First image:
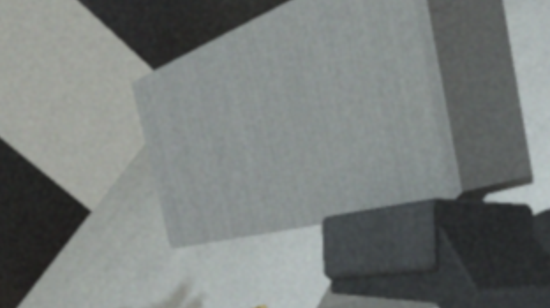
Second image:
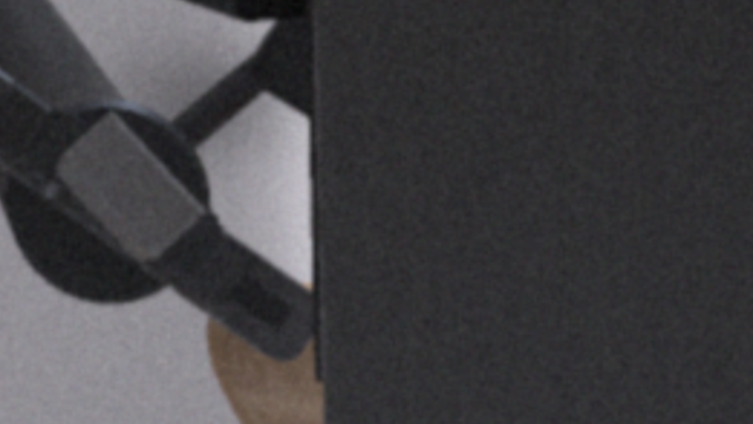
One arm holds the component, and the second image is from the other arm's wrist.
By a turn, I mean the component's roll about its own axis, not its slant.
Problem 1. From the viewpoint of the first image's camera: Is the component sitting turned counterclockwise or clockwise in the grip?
counterclockwise
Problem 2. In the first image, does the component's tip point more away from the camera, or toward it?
away
